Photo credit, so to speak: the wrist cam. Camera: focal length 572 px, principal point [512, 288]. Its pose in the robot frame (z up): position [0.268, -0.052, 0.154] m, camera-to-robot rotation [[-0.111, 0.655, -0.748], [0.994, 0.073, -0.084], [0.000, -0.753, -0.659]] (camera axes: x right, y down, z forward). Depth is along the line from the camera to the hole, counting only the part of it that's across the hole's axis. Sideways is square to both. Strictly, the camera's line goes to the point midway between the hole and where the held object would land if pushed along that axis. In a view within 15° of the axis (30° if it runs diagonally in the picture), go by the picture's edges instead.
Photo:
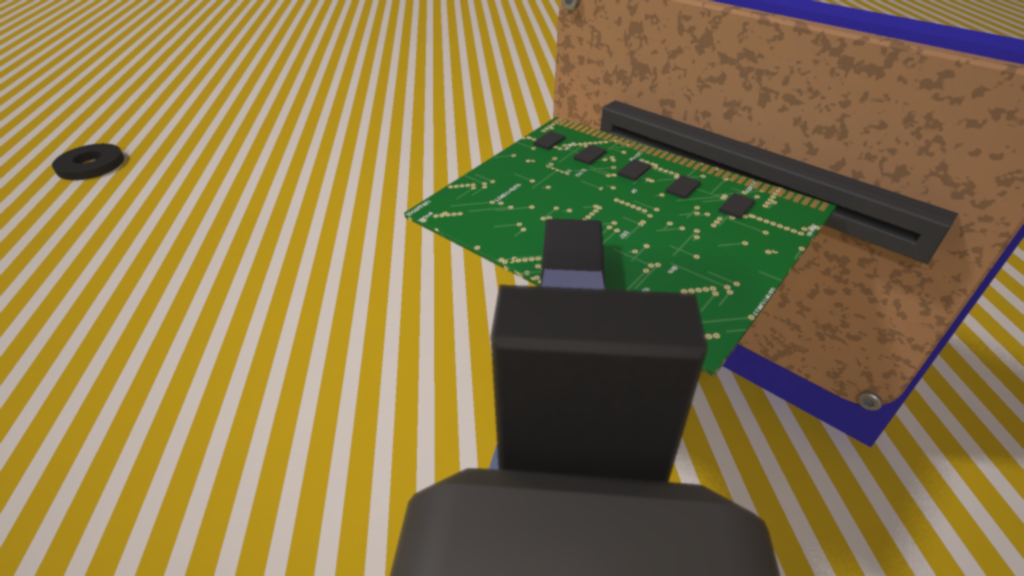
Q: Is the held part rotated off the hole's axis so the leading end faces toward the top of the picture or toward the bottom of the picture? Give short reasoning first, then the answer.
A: Leading end at [677, 157]
50 mm back along its center line: [569, 250]
If it were straight, that would be at [564, 238]
The difference has a component of 12.5 px toward the bottom of the picture
At about 4.45 px/mm, that's 12.5 / 4.45 = 2.8 mm
Its tail end leans asin(2.8 / 50) = 3° that way, so its leading end points toward the top of the picture
=> up
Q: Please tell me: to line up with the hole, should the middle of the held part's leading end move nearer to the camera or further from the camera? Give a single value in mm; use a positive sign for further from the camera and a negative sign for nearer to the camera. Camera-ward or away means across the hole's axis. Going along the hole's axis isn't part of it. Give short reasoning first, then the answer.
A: Leading end at [677, 157], hole at [743, 176]
Gap along the axis ≈ 3.4 mm
Pushed straight in, it lands at [683, 153]
Its miss has a component of 31.7 px further from the camera
Scale that way ≈ 3.35 px/mm
Offset = 31.7 / 3.35 = 9.5 mm
=> -9.5
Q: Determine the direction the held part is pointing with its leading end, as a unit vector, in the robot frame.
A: [-0.83, 0.56, 0.05]
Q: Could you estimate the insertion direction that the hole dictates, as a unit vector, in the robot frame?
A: [-0.81, 0.58, 0.00]
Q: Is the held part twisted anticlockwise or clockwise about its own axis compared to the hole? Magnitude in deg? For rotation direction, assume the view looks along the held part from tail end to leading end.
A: anticlockwise, 1°
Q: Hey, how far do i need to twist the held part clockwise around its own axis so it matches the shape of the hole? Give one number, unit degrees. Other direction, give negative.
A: 1
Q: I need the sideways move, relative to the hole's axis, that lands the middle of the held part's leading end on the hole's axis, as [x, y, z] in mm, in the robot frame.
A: [10.2, 14.2, -0.4]
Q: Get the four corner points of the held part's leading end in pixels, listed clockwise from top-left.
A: [561, 117], [828, 202], [825, 208], [561, 122]
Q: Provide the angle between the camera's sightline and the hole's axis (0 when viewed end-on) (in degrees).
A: 32°
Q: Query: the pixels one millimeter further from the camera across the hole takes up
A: 3.5
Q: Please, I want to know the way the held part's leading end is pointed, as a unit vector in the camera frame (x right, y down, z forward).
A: [0.64, -0.54, 0.54]
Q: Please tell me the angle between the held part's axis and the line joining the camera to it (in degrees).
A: 37°
